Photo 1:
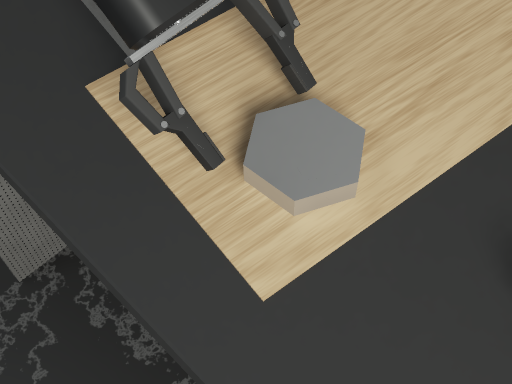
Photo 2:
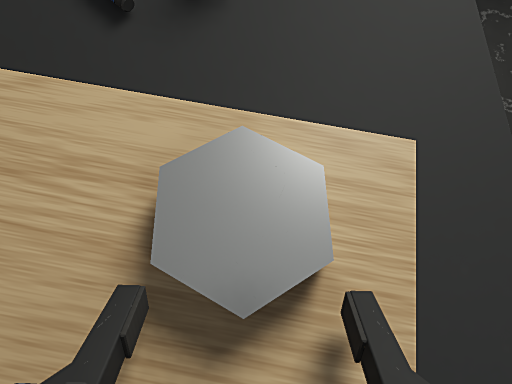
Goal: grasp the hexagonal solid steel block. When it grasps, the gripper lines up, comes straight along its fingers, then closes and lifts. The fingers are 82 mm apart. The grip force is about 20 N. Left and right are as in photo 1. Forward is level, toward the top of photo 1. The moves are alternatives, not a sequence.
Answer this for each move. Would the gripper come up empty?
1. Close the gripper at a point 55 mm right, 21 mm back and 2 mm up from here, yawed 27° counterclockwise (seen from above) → Yes
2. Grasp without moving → Yes
